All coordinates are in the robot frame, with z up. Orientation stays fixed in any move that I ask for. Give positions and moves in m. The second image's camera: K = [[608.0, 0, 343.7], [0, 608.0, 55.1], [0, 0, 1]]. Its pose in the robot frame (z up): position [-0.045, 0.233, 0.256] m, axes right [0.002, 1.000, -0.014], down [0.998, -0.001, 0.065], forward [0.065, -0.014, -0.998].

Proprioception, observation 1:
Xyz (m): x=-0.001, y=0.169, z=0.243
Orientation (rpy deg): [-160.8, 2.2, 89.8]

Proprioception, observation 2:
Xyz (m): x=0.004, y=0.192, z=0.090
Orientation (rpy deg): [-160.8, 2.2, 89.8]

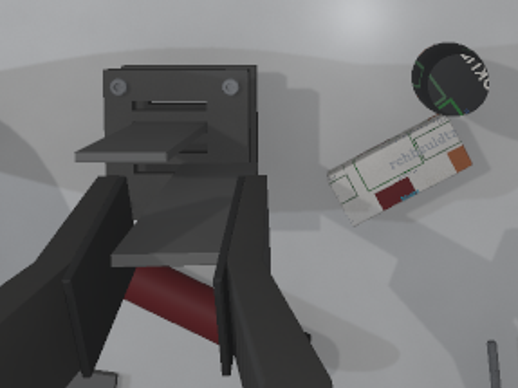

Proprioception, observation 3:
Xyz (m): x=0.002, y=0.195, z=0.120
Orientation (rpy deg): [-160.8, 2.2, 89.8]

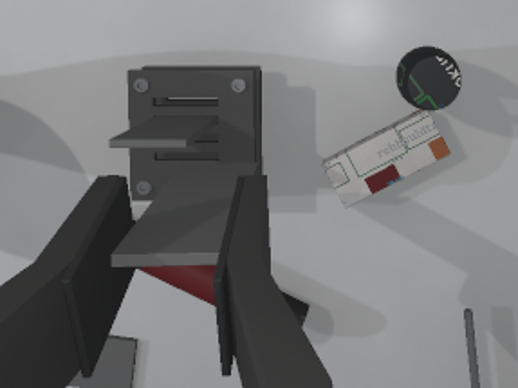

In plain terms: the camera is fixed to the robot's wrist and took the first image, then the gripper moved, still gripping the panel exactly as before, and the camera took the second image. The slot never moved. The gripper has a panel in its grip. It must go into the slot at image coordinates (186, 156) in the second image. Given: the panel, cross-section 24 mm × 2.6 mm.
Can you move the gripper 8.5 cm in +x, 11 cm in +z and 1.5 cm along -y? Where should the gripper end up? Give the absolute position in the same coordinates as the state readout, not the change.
x=0.087, y=0.180, z=0.230
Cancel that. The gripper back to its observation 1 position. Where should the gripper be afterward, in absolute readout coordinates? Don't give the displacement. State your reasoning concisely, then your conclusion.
Now at x=0.002, y=0.195, z=0.120
Move by x=-0.003, y=-0.026, z=0.123
x: 0.002 - 0.003 = -0.001
y: 0.195 - 0.026 = 0.169
z: 0.120 + 0.123 = 0.243
So: x=-0.001, y=0.169, z=0.243
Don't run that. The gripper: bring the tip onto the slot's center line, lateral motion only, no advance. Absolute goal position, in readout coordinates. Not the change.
x=0.007, y=0.174, z=0.120
